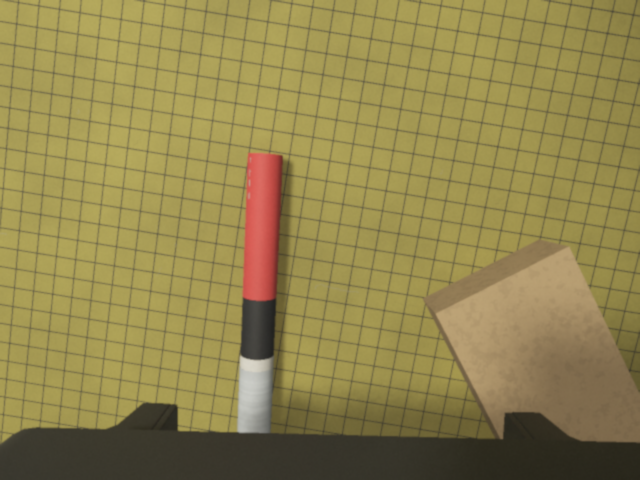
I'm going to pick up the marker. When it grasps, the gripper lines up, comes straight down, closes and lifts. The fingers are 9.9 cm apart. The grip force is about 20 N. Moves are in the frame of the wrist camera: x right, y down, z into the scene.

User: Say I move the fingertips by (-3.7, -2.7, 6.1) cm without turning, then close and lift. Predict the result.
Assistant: The fingers miss it, and close on air.
